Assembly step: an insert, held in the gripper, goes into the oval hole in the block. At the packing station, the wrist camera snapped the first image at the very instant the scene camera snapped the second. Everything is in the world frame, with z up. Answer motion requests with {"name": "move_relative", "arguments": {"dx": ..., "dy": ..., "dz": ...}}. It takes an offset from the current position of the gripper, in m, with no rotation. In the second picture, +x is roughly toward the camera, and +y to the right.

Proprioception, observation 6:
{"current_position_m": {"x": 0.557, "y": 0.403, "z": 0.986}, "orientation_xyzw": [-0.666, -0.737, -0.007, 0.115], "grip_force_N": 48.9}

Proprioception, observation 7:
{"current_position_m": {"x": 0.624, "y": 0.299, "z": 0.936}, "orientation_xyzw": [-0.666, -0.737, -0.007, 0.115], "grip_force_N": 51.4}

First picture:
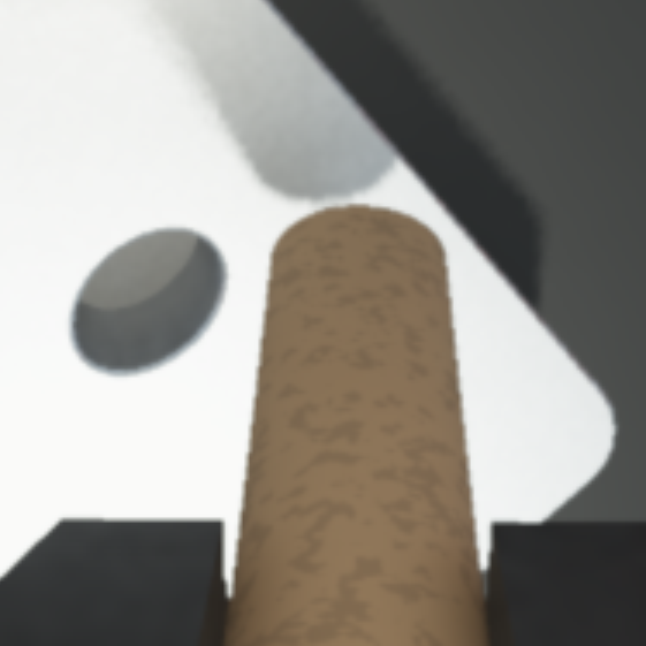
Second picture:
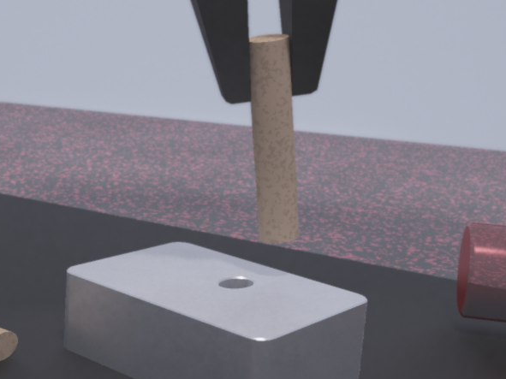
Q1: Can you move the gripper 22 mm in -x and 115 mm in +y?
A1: {"name": "move_relative", "arguments": {"dx": -0.022, "dy": 0.115, "dz": 0.000}}
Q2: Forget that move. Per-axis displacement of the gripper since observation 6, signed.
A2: {"x": 0.067, "y": -0.104, "z": -0.050}
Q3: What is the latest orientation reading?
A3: [-0.666, -0.737, -0.007, 0.115]
